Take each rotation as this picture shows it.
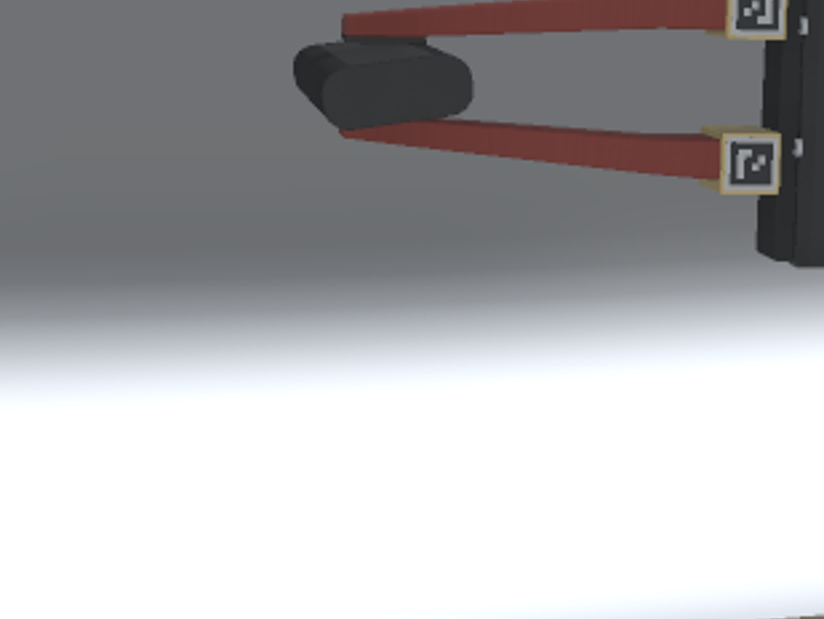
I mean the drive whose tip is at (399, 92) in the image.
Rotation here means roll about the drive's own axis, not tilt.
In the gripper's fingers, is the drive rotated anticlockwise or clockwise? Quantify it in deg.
Anticlockwise, 9.3°
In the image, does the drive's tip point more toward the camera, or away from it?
Toward
